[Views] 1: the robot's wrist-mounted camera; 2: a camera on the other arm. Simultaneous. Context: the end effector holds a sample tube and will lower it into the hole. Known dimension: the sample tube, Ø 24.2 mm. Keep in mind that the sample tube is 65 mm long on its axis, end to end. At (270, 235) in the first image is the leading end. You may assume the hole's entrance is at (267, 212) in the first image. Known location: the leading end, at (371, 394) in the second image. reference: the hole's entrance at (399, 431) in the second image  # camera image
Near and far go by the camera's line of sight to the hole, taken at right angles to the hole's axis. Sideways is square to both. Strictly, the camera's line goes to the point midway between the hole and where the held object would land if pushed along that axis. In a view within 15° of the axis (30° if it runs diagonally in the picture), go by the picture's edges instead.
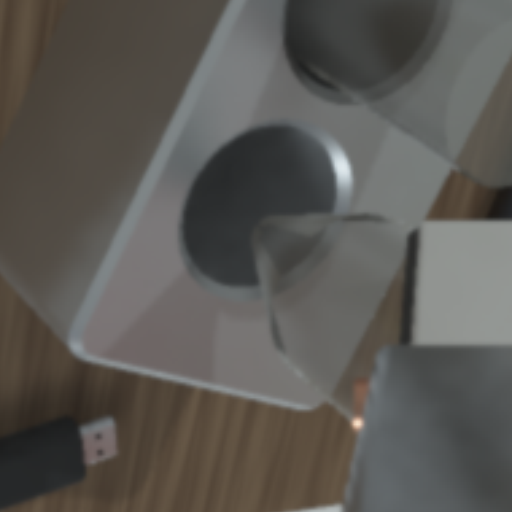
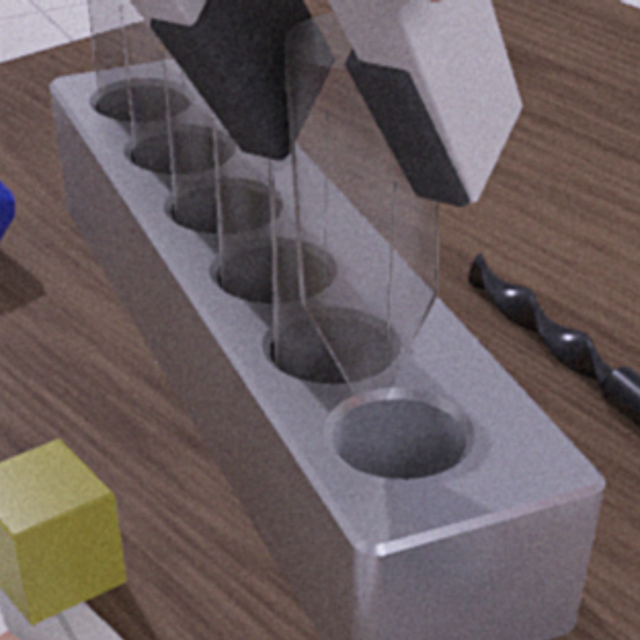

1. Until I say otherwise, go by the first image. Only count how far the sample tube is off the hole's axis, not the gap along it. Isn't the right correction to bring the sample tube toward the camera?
No

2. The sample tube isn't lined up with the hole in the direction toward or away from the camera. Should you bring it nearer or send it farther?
Farther

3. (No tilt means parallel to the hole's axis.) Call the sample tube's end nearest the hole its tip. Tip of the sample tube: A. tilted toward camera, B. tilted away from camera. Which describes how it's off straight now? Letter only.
B

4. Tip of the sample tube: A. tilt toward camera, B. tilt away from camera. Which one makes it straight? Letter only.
A

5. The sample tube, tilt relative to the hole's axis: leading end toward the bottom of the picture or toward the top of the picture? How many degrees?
1° down
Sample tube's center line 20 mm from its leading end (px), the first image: (344, 293)
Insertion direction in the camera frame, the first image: [-0.59, -0.48, 0.65]
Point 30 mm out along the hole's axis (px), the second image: (407, 295)
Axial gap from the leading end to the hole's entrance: 10.9 mm
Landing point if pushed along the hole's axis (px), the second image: (369, 441)
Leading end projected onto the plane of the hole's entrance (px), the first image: (231, 203)

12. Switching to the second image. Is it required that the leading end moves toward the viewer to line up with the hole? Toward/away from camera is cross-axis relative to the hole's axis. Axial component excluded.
No

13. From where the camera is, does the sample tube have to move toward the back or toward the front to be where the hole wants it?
back
